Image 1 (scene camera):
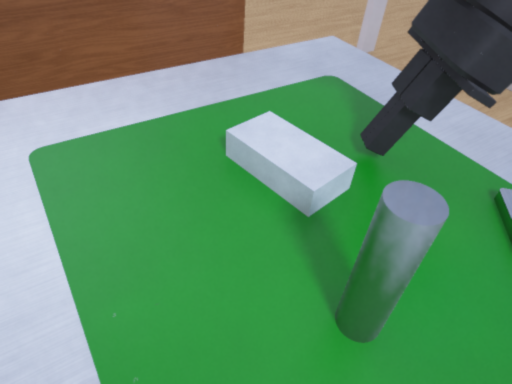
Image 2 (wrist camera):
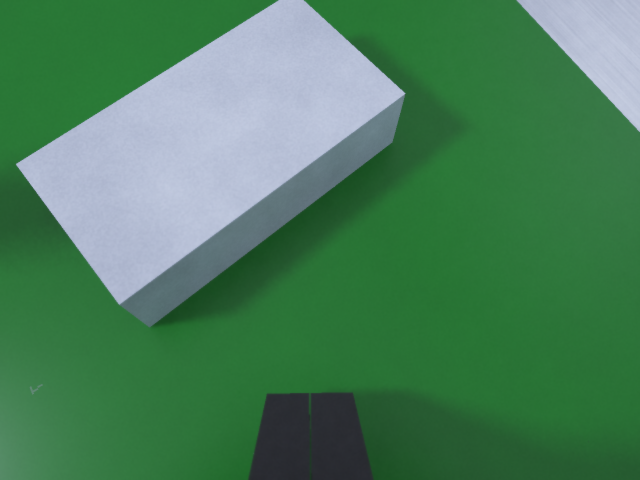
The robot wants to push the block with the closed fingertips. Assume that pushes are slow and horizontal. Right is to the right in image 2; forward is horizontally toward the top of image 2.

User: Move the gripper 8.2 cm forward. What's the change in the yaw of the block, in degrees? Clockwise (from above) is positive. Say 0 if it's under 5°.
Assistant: -26

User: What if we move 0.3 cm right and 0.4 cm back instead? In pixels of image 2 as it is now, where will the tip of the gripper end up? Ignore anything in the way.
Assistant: (322, 444)

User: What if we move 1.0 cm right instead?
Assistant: (350, 428)
